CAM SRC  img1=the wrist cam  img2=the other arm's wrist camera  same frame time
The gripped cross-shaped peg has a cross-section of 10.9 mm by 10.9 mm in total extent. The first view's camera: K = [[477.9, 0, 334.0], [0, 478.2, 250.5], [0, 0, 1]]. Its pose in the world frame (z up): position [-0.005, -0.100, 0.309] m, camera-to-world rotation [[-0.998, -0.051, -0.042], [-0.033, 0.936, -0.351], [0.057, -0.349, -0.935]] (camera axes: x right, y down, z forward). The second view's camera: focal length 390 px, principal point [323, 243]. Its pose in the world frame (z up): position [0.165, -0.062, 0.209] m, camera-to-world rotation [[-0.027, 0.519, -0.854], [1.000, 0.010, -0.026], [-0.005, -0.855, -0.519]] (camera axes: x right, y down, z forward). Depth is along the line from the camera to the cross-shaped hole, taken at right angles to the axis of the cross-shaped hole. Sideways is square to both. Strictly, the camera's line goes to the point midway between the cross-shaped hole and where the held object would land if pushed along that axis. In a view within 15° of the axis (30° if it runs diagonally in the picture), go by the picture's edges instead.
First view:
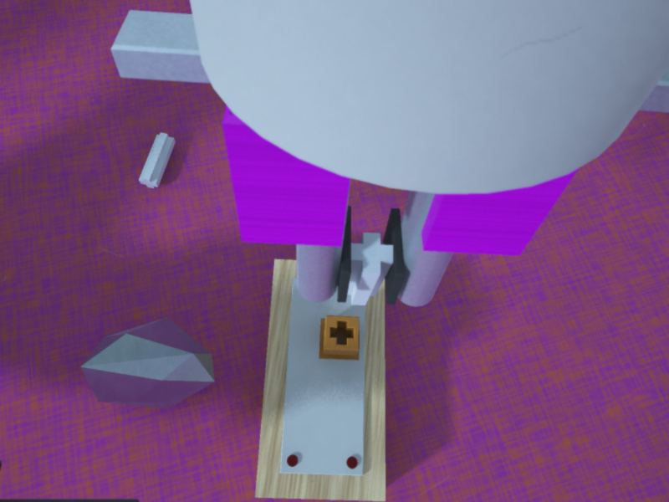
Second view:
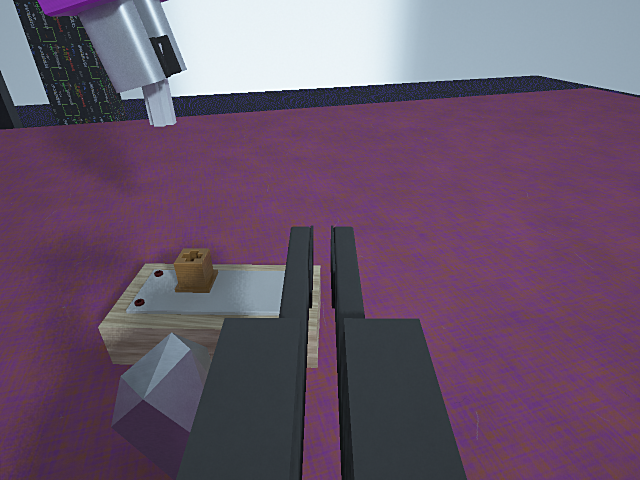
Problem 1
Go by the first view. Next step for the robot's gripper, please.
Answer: It's lined up and straight, so slide it straight in.
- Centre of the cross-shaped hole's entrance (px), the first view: [342, 332]
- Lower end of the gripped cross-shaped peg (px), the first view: [358, 288]
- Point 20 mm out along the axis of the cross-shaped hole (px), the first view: [345, 323]
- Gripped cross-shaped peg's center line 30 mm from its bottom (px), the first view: [370, 257]
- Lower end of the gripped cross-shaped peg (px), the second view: [163, 123]
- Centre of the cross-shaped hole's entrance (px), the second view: [191, 255]
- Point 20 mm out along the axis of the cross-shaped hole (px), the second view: [185, 224]
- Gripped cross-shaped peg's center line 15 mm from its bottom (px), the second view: [156, 90]
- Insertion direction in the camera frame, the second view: [0.00, 0.85, 0.52]
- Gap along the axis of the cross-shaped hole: 0.075 m
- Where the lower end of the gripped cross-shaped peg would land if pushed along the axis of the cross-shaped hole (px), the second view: [191, 255]
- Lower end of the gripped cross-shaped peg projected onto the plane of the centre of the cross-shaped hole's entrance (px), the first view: [341, 332]
